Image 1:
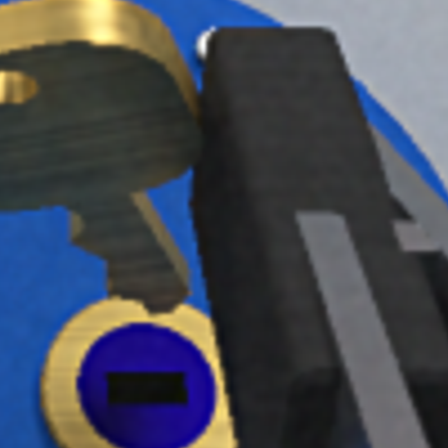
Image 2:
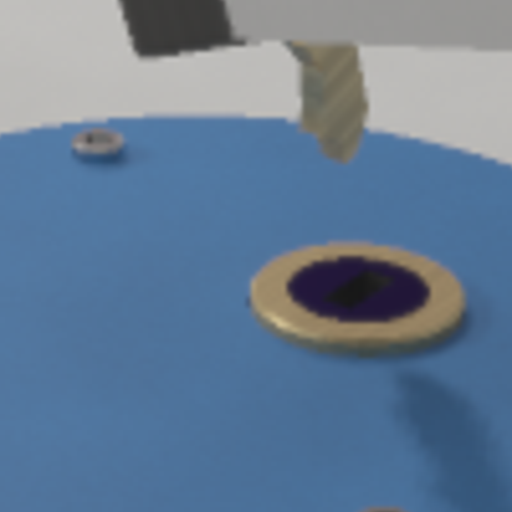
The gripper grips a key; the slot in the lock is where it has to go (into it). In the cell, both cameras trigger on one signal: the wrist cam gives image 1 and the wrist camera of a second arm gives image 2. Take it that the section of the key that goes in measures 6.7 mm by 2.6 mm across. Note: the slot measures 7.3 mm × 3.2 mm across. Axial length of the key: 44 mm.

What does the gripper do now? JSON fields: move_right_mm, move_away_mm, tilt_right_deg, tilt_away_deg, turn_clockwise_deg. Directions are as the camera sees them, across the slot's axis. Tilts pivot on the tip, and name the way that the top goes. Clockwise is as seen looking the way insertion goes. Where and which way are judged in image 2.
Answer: {"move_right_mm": 2.2, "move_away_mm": -1.4, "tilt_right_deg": 10, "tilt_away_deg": 19, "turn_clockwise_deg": -1}
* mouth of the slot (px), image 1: (146,388)
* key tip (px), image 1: (160,300)
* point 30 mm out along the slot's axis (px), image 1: (187,230)
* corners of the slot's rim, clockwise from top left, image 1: (105,371), (185,371), (188,404), (107,405)
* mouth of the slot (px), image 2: (358,289)
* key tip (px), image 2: (340,152)
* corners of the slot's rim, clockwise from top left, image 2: (320,299), (366,269), (395,280), (350,309)
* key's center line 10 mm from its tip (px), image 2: (323,67)
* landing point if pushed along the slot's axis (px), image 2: (334,281)
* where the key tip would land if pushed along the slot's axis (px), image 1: (145,360)
